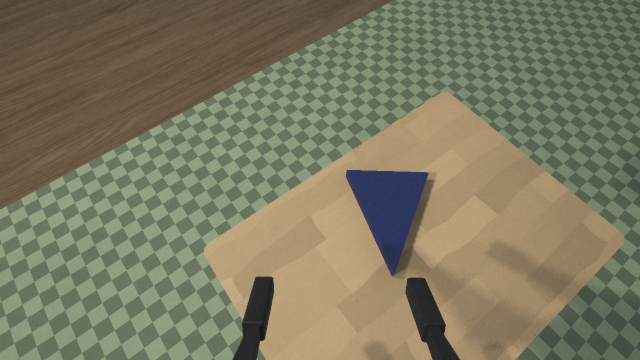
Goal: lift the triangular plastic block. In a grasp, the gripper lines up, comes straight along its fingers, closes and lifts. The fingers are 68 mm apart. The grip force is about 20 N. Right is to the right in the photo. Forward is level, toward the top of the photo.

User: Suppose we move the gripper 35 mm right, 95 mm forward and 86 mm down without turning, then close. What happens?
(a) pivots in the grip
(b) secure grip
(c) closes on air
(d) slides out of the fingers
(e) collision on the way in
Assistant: e
